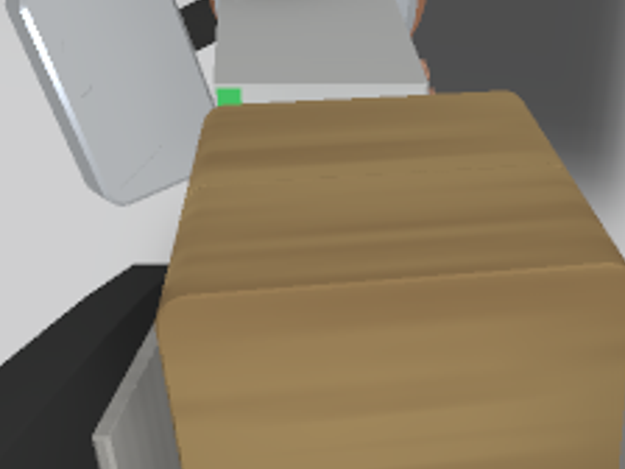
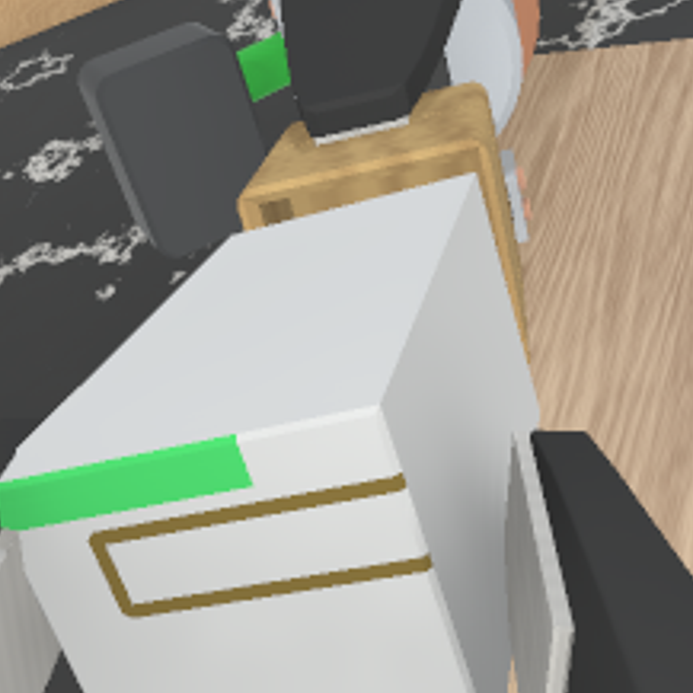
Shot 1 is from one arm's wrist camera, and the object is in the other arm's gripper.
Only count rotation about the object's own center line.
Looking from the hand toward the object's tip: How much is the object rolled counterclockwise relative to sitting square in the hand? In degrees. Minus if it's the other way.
18

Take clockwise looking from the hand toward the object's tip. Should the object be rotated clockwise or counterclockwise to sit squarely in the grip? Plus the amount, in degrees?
18 degrees clockwise

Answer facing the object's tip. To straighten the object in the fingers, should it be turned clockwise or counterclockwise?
Counterclockwise

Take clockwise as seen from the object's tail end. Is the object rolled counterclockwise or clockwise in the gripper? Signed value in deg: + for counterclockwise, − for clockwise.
18
